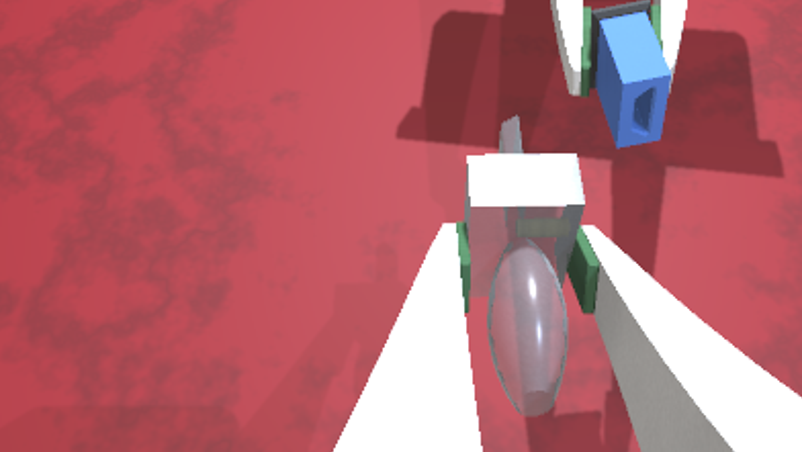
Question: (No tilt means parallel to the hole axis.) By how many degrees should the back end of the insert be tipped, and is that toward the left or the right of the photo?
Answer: 6°, toward the right.
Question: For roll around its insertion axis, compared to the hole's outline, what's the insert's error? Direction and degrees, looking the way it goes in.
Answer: Clockwise 8°
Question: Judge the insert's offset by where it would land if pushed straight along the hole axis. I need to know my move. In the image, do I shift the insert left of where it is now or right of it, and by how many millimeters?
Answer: Right of it, 31 mm
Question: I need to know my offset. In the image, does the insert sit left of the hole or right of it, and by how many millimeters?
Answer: Left of it, 31 mm
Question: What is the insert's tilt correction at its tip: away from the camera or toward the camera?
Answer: The tip needs 2° toward the camera.
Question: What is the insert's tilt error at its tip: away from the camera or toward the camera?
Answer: The tip is off by 2° away from the camera.
